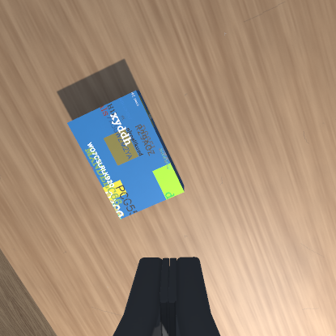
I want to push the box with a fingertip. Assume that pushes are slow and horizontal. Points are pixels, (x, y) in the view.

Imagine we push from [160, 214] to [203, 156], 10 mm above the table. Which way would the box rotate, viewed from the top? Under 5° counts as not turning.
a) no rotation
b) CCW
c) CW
b
